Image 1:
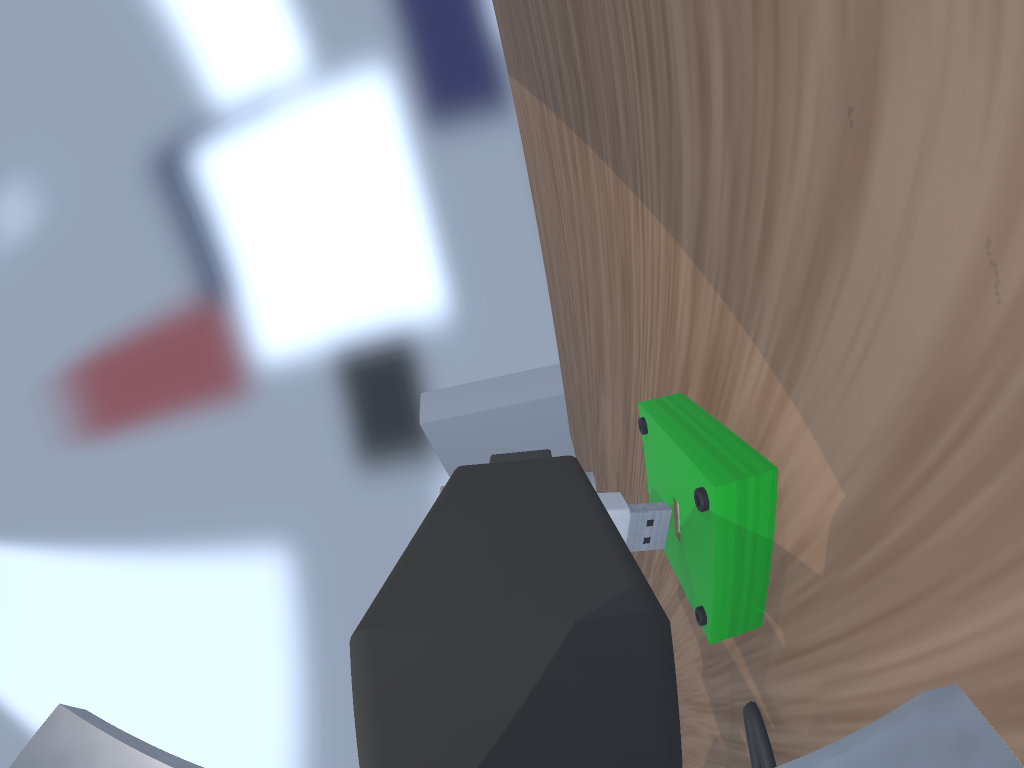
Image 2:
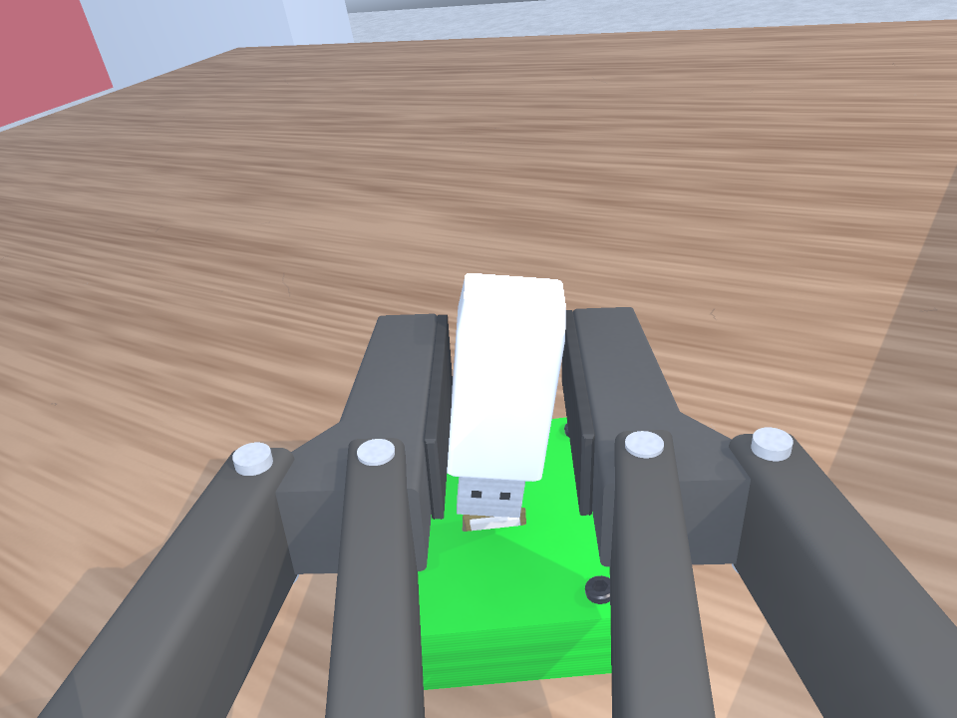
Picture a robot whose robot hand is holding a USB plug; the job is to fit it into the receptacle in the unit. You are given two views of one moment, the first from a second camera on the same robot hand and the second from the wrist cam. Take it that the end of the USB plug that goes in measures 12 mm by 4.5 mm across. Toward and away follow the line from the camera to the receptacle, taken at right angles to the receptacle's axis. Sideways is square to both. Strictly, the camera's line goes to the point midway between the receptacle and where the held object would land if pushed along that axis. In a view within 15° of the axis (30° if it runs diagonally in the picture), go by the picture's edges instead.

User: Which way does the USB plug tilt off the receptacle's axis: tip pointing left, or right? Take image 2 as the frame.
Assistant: Left
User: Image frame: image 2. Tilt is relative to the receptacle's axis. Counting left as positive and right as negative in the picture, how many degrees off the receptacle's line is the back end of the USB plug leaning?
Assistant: -13.0°
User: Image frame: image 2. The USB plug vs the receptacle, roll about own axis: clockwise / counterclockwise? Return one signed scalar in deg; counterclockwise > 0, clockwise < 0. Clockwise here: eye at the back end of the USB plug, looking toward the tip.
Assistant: 0.0
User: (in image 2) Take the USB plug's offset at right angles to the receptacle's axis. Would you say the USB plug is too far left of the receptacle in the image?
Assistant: Yes
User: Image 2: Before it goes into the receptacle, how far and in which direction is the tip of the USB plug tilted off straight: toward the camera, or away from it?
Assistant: 5.1° away from the camera
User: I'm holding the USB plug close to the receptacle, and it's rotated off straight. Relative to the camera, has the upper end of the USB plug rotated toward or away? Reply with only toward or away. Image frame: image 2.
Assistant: toward
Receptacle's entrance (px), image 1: [676, 520]
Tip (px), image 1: [666, 525]
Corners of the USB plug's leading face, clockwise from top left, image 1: [666, 501], [673, 509], [665, 549], [659, 539]
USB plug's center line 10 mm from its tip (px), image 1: [629, 528]
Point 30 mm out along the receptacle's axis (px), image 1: [564, 546]
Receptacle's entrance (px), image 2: [494, 519]
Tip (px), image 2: [488, 508]
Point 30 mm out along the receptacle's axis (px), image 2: [468, 392]
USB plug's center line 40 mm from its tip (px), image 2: [509, 333]
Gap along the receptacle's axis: 3.1 mm
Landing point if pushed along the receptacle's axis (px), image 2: [490, 520]
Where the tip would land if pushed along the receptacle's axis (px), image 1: [677, 522]
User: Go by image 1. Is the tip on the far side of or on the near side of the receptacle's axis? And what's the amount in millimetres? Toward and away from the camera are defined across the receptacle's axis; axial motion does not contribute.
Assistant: Far side, 0.4 mm
